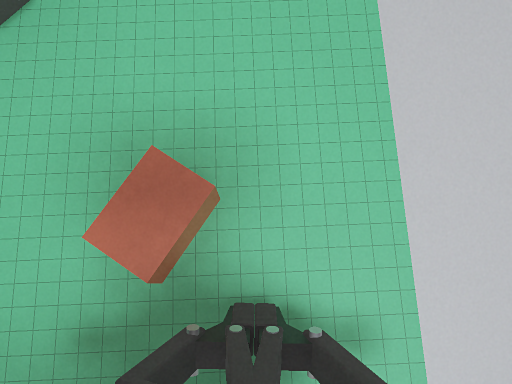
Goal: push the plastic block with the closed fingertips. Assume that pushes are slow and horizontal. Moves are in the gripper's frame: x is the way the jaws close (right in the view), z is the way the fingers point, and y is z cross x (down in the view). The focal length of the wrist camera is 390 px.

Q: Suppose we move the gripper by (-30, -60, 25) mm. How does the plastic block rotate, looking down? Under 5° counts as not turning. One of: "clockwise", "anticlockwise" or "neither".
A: anticlockwise

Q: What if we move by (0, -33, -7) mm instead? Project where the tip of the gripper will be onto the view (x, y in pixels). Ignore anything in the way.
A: (255, 247)
